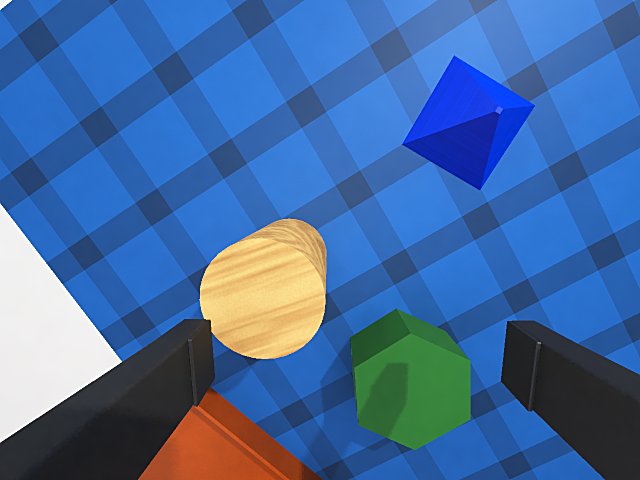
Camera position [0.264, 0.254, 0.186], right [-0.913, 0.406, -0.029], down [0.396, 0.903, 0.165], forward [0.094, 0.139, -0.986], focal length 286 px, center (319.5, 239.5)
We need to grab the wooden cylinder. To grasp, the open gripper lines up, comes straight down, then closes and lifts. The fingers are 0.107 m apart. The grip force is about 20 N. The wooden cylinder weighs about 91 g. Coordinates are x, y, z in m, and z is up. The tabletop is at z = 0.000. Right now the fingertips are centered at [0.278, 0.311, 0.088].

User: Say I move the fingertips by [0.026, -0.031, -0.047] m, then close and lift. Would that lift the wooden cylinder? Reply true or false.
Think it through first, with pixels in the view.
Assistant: Open fingertips: [179, 269] and [382, 269]
Their height above the table: 0.041 m
Way in: clear.
The fingers overlap it by 0.040 m from their tips.
Width at the pads: 0.048 m
Once gripped, the pads press on it head-on.
Weight: about 91 g
Center of mass: [279, 272], 0.002 m horizontally from the middle of where it's gripped
The pads can hold that.
Answer: true
